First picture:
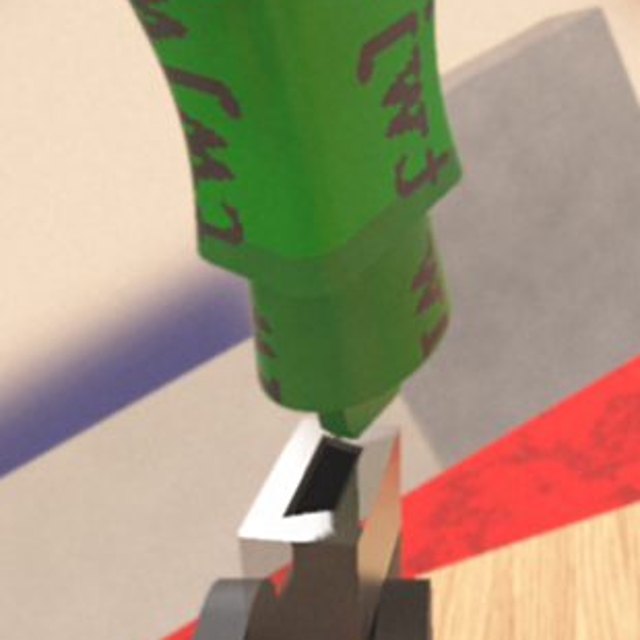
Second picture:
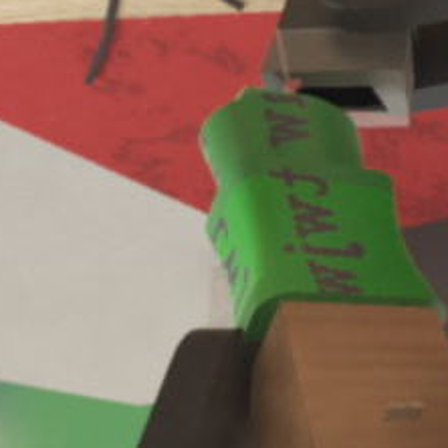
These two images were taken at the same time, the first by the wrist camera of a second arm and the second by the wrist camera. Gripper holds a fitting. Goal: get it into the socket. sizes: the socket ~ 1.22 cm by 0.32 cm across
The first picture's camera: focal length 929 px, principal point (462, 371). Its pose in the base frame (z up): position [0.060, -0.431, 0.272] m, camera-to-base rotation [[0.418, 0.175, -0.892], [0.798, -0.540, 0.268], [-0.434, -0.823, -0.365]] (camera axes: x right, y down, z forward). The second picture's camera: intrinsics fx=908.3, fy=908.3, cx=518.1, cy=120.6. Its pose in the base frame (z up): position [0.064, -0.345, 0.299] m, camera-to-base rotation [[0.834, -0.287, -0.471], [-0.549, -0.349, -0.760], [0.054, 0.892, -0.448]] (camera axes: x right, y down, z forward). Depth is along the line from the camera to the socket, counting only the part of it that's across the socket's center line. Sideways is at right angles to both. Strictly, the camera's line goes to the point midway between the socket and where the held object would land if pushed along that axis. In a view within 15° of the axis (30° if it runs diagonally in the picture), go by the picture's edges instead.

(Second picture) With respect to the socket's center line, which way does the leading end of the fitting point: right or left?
Left
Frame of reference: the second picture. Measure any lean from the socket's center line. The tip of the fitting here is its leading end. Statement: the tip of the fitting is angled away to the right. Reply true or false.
false
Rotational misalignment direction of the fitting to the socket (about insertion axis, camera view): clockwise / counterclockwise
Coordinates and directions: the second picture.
clockwise
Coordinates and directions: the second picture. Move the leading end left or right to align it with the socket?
Right
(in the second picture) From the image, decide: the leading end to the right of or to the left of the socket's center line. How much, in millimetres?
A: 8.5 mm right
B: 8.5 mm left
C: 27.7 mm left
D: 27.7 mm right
B
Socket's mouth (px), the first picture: (327, 475)
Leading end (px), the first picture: (371, 413)
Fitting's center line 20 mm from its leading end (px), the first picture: (340, 237)
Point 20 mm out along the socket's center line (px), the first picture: (316, 250)
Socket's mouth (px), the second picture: (336, 99)
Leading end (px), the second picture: (269, 95)
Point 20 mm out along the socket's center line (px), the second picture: (314, 197)
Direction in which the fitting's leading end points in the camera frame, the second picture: [-0.36, -0.58, 0.73]
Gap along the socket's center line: 1.8 mm
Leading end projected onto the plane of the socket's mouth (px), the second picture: (272, 87)
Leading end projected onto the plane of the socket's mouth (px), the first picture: (371, 430)
